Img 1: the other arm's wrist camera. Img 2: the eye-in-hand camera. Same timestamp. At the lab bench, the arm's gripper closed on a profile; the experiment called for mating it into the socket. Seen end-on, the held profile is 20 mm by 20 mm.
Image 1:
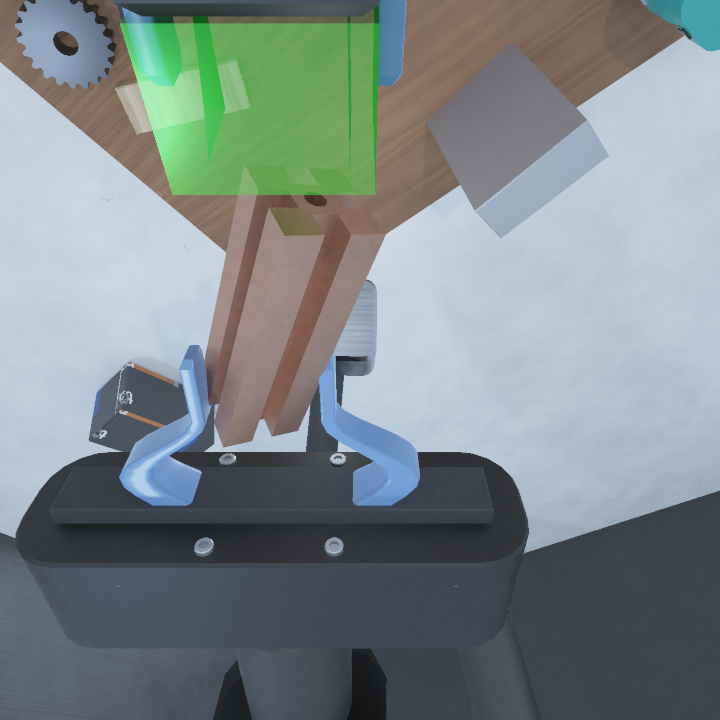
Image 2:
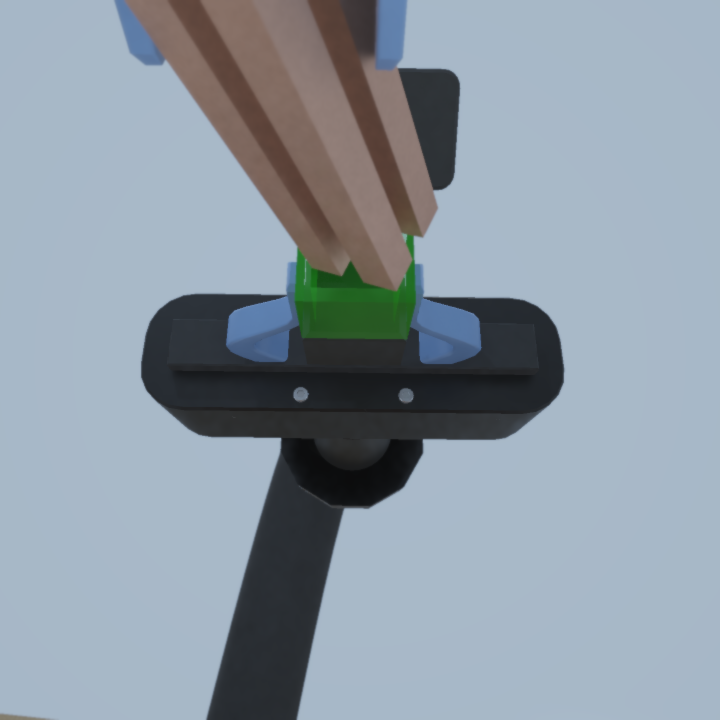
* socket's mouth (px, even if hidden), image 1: (282, 141)
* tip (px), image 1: (315, 199)
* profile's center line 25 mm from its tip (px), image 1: (283, 299)
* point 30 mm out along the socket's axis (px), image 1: (299, 286)
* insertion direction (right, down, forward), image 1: [0.00, -0.63, -0.78]
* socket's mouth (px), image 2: (355, 249)
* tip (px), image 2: (374, 238)
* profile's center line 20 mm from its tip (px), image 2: (340, 169)
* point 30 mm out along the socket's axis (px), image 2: (357, 160)
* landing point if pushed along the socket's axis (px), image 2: (371, 275)
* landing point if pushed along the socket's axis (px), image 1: (309, 118)

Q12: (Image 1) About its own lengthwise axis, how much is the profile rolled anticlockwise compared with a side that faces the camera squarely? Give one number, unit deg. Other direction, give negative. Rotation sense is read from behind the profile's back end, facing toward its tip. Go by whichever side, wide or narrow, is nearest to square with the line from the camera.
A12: -33

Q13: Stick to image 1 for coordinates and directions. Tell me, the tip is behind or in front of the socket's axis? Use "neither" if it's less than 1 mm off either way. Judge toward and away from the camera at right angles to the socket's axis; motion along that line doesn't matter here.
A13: behind

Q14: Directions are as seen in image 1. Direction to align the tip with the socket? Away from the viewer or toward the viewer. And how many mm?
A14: toward, 6 mm

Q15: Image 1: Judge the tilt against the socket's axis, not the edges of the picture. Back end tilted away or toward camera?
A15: toward

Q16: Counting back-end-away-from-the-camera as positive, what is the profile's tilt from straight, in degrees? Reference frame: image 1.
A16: -2 degrees

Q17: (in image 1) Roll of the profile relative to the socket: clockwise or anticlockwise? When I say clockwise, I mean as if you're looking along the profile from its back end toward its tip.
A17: clockwise

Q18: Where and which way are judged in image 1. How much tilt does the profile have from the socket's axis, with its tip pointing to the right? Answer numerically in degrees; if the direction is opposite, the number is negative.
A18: 19

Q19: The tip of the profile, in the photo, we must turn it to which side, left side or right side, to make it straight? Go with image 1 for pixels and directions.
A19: left

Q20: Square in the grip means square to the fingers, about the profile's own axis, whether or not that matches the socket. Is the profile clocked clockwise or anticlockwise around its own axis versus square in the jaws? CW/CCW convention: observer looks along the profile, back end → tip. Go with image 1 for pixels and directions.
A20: clockwise
